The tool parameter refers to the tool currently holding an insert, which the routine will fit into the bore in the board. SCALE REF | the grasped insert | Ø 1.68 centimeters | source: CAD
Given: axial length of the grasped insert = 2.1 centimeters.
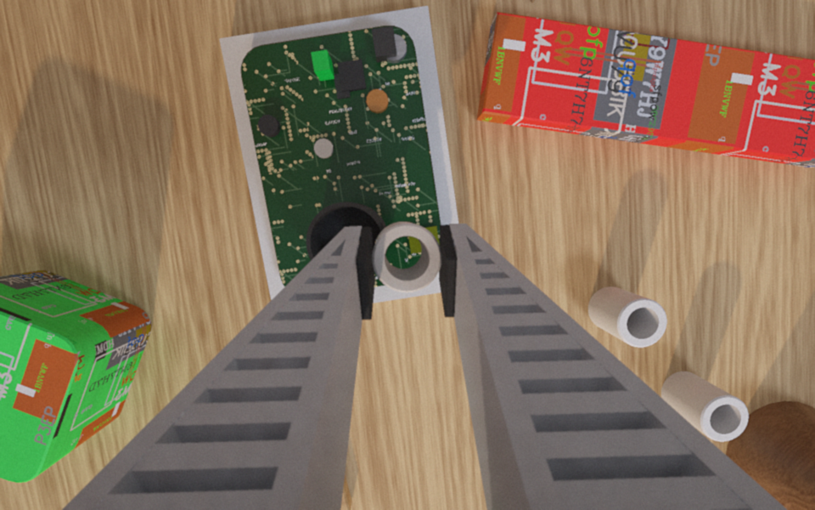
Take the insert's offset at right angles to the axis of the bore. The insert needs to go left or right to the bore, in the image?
Left
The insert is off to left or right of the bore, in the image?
Right
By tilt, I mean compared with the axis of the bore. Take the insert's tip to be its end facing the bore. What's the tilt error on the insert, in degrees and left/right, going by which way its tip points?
2° left
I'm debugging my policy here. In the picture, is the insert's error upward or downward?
Downward
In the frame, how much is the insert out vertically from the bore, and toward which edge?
2.2 mm, toward the bottom edge
